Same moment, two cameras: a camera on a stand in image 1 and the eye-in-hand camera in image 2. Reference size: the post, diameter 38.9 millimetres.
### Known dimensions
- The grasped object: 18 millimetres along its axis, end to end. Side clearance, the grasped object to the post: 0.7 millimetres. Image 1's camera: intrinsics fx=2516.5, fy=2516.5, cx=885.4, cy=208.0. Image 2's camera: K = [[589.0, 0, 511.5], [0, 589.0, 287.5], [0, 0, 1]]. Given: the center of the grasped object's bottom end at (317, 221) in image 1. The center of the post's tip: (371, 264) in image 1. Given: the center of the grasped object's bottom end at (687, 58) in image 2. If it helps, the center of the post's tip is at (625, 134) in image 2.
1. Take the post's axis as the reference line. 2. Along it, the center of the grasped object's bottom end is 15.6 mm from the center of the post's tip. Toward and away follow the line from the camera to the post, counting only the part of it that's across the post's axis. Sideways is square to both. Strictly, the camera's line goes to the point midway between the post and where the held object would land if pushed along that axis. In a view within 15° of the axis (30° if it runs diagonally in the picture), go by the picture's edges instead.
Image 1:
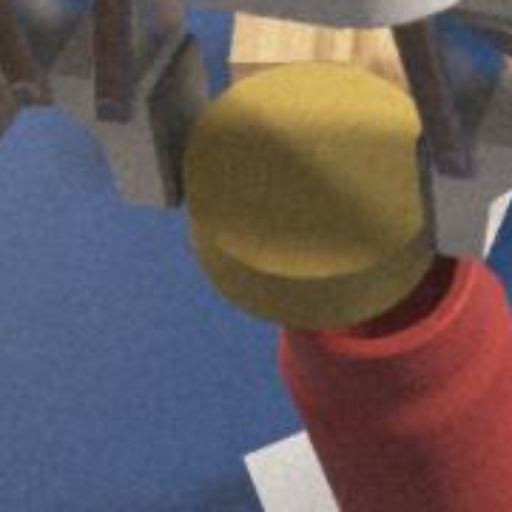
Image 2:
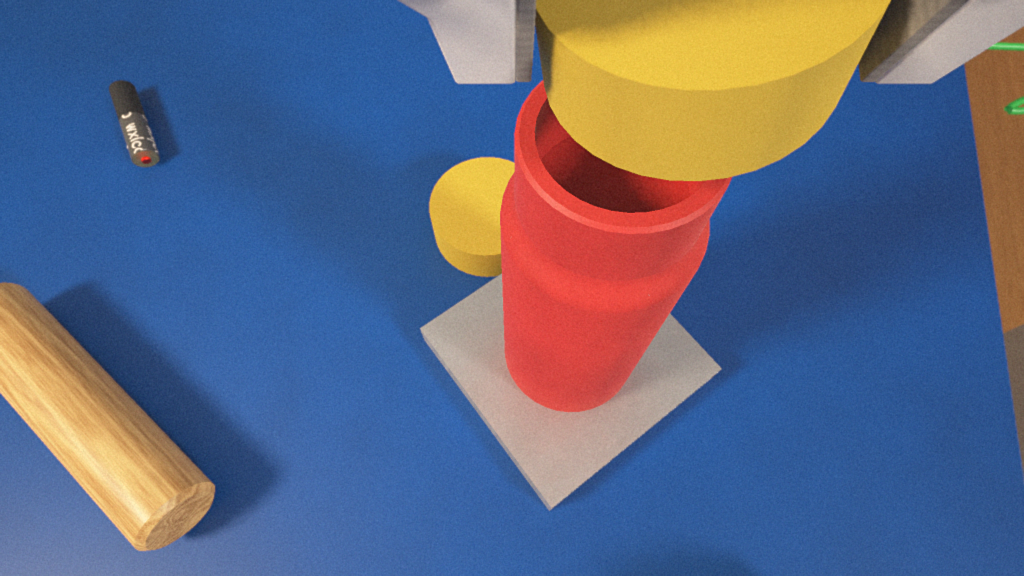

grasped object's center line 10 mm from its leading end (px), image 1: (315, 192)
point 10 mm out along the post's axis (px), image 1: (361, 236)
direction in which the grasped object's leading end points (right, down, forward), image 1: [-0.16, 0.52, 0.84]
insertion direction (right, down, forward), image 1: [0.00, 0.53, 0.85]
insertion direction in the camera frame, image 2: [0.00, 0.42, 0.91]
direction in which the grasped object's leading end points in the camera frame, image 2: [0.15, 0.39, 0.91]
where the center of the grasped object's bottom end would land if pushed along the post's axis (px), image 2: (663, 127)
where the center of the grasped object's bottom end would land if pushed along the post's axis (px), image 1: (333, 266)
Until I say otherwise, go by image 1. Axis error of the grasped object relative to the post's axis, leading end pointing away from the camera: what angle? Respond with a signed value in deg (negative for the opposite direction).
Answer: 4
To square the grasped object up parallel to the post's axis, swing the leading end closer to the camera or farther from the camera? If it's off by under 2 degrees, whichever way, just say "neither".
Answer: closer
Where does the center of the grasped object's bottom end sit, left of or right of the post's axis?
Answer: left
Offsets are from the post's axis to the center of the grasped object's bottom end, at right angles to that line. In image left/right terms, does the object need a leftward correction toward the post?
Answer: No
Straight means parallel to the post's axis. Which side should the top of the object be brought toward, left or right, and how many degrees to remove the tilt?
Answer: Left, 8°
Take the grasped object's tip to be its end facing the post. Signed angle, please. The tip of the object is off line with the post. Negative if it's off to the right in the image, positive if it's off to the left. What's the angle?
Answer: 8°
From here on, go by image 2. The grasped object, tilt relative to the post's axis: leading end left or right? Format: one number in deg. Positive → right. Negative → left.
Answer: 8
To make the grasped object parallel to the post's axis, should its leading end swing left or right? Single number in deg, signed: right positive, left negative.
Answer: -8
